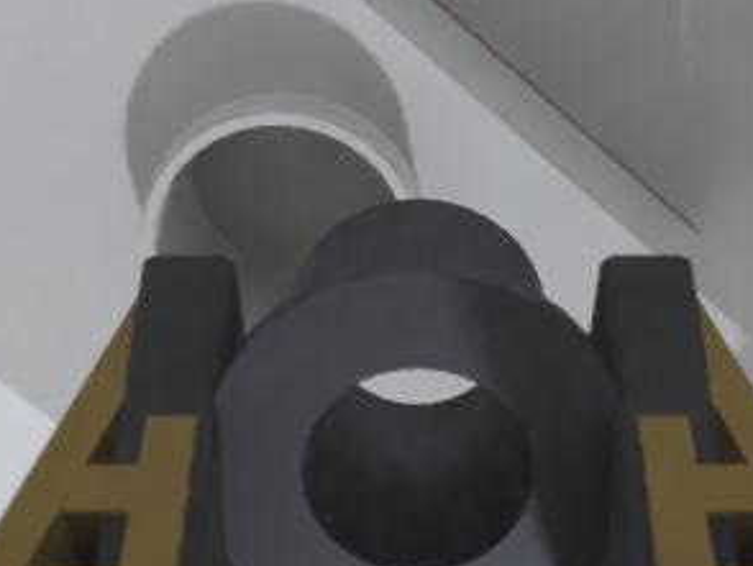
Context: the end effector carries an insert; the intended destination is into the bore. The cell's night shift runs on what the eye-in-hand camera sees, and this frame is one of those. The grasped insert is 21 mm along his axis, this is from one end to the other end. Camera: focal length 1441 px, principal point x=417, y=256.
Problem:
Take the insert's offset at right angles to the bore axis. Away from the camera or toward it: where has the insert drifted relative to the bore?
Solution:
Toward it
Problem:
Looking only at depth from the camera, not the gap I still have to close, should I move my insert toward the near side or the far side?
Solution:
Toward the far side.
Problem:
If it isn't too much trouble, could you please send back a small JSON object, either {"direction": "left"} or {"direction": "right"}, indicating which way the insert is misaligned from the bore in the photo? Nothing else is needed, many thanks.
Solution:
{"direction": "right"}
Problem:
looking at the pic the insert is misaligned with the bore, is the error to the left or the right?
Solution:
to the right
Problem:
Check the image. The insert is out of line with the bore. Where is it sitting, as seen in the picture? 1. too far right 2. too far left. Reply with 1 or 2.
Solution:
1
